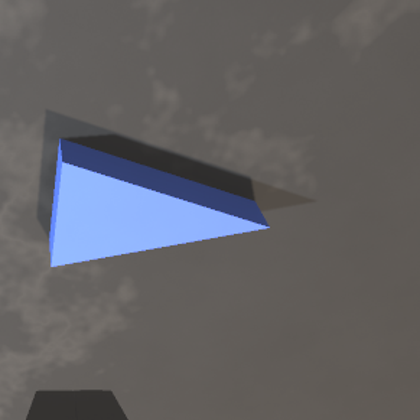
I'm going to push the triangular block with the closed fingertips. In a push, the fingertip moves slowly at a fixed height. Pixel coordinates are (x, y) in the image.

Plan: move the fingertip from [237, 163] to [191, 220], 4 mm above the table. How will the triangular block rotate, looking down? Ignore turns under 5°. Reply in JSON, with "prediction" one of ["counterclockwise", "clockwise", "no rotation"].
{"prediction": "clockwise"}
